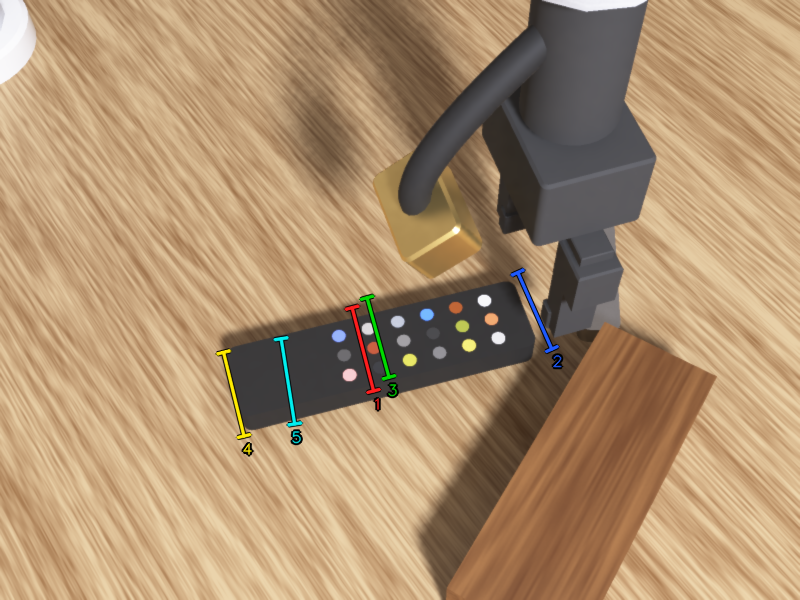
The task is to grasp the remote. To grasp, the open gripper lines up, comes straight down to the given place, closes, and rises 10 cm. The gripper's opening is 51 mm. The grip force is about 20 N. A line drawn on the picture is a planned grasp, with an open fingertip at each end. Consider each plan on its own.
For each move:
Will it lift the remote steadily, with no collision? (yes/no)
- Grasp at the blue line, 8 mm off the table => no
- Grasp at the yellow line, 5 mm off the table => yes
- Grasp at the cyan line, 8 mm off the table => yes
